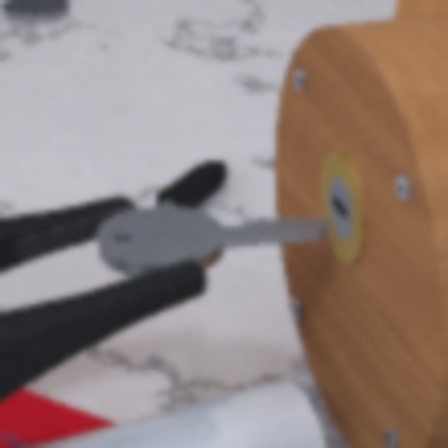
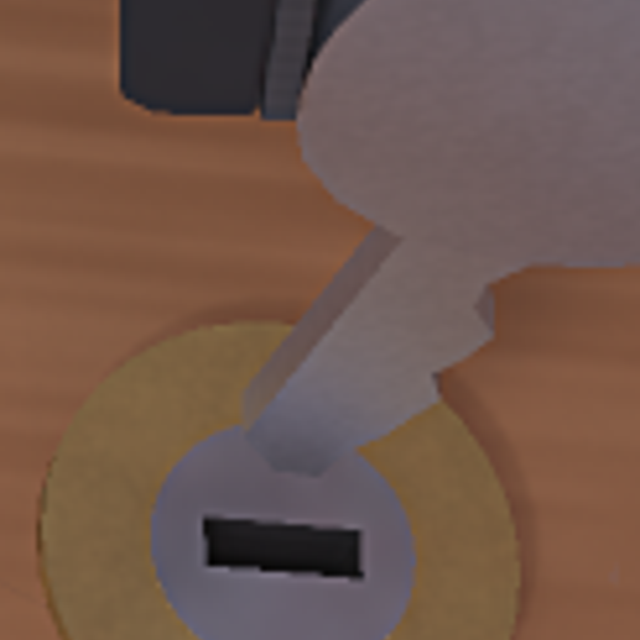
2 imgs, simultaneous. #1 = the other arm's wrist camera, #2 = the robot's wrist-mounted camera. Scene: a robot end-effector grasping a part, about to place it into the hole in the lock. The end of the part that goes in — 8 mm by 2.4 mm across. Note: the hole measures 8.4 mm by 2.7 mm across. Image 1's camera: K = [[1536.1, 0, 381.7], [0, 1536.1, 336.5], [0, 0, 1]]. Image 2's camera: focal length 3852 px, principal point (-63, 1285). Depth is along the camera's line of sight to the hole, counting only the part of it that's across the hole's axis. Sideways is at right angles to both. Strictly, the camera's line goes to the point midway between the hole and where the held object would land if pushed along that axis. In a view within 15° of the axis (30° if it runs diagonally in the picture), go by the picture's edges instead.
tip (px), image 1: (326, 225)
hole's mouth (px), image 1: (340, 208)
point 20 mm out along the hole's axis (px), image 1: (254, 221)
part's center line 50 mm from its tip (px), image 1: (98, 247)
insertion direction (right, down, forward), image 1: [0.92, -0.17, 0.35]
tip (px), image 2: (295, 452)
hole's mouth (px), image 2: (283, 548)
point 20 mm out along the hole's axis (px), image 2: (396, 360)
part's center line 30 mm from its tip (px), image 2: (554, 146)
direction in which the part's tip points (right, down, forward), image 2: [-0.29, 0.24, 0.93]
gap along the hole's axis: 3.3 mm
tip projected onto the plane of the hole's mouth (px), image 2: (278, 481)
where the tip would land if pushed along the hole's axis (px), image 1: (340, 223)

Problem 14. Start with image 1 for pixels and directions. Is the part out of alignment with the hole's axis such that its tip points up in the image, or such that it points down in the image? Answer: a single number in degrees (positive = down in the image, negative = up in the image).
3.2

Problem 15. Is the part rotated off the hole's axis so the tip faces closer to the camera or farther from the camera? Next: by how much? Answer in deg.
closer, 5.9°

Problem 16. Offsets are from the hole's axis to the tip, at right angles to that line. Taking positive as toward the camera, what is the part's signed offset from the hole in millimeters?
-1.6 mm

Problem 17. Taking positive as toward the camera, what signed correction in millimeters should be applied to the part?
+1.6 mm
